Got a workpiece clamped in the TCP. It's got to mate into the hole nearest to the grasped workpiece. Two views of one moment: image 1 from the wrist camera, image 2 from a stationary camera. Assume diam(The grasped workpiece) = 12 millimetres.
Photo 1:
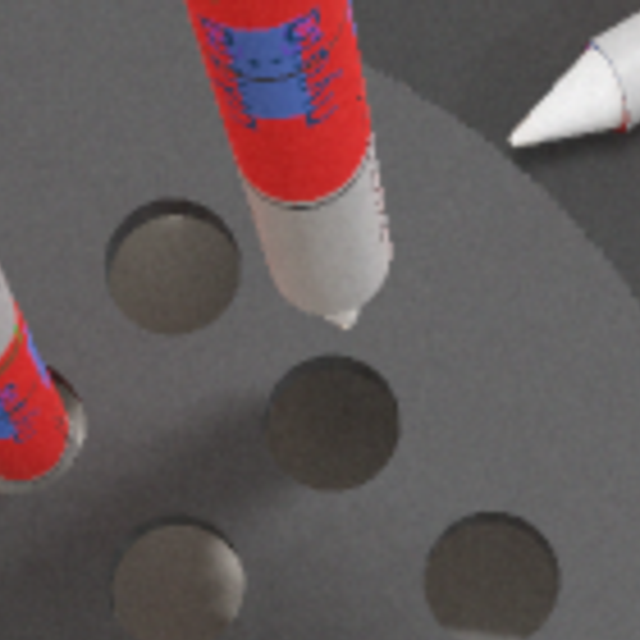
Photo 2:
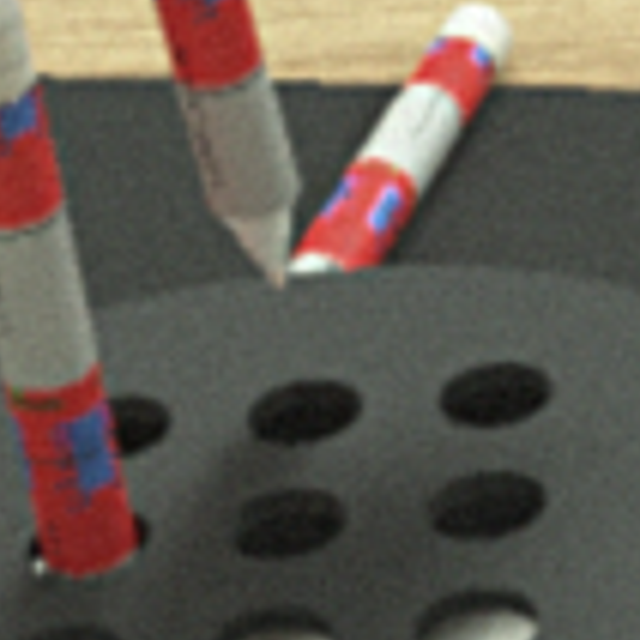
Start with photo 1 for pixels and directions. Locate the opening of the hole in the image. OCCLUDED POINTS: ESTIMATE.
(332, 423)
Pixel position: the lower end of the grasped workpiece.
(346, 323)
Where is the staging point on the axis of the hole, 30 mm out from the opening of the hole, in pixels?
(323, 306)
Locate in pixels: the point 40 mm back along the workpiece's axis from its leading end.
(295, 111)
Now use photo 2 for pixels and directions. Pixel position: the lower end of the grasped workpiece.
(279, 285)
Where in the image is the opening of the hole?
(304, 411)
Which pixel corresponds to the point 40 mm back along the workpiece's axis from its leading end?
(212, 43)
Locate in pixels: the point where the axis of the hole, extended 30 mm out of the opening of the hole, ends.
(270, 228)
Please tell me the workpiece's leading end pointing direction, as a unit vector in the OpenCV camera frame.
[0.10, 0.81, 0.57]
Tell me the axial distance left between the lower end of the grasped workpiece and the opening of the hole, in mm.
18.5 mm
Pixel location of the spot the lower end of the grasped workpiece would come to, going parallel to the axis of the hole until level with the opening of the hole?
(300, 396)
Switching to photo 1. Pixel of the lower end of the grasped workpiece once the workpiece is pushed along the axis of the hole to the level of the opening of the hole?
(349, 393)
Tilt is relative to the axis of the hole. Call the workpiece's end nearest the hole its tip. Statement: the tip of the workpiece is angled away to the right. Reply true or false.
true
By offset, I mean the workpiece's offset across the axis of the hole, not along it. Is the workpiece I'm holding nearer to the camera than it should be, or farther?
It's farther than it should be.
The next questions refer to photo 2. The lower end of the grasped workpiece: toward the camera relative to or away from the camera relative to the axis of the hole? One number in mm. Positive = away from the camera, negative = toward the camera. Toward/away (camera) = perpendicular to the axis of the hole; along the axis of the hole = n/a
+4.0
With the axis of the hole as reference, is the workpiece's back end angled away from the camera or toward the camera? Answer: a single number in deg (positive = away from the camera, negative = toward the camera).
-3
